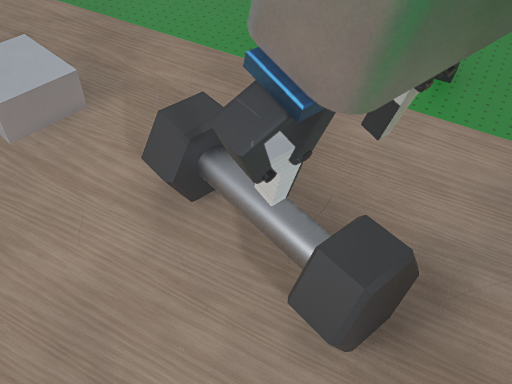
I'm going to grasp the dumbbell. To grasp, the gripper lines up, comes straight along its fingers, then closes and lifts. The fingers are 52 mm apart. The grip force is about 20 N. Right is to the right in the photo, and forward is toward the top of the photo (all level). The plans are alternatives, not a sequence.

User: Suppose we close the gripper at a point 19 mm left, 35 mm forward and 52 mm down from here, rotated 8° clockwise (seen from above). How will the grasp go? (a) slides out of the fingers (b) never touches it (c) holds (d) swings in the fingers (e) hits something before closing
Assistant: b

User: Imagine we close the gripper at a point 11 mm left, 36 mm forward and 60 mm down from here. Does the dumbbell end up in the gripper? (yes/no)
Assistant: no

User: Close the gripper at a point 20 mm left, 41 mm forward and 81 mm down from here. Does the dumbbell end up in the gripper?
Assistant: Yes.

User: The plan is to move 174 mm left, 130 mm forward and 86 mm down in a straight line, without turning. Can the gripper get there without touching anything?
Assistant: No

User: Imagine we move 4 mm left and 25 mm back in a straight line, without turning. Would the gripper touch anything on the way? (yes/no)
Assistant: no
